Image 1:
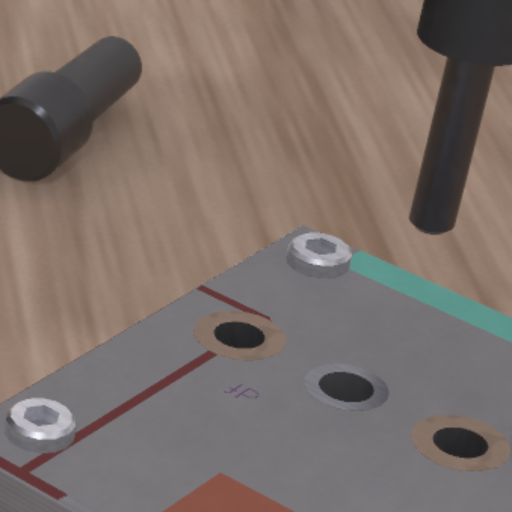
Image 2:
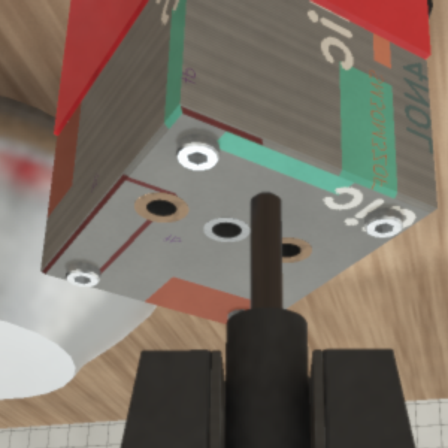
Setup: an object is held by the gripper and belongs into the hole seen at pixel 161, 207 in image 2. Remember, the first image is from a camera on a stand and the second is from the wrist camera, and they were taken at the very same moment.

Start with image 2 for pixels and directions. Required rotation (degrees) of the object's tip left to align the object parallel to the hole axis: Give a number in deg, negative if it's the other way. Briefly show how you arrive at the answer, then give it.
Tip at (265, 197)
30 mm back along its center line: (267, 419)
If it were straight, that would be at (262, 419)
The difference has a component of 4.6 px right
At about 8.67 px/mm, that's 4.6 / 8.67 = 0.5 mm
Its back end leans asin(0.5 / 30) = 1° that way, so its tip points left
=> -1
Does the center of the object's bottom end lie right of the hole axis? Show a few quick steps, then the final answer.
Tip at (265, 197), hole at (161, 207)
Gap along the axis ≈ 6.2 mm
Pushed straight in, it lands at (266, 157)
Its miss has a component of 102.5 px right
Scale that way ≈ 7.3 px/mm
Offset = 102.5 / 7.3 = 14.0 mm
=> Yes
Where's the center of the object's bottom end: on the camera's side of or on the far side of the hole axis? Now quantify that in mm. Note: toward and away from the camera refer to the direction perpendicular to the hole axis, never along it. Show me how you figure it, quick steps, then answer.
Image 2: tip at (265, 197), hole at (161, 207)
Image 1: tip at (430, 226), hole at (239, 335)
Let g be the gap along the axis, d the offset away from image 2's camera, and s the offset to the right in image 2
s ≈ 14.0 mm
In image 2 it looks -2.4 mm out along the axis: 0.84 g + 0.54 d - 0.03 s = -2.4
In image 1 it looks 12.0 mm out along the axis: 0.85 g - 0.52 d - 0.02 s = 12.0
Solving: g = 6.3 mm, d = -13.4 mm
=> Camera's side, 13.4 mm
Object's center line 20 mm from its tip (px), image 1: (481, 17)
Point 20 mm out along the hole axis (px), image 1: (275, 128)
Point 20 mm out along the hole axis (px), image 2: (153, 334)
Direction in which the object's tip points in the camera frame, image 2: [0.00, -0.93, 0.38]
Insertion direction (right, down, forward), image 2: [0.02, -0.93, 0.38]
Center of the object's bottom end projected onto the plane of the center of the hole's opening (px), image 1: (416, 287)
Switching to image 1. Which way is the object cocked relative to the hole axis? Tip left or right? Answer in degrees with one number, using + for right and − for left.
-1
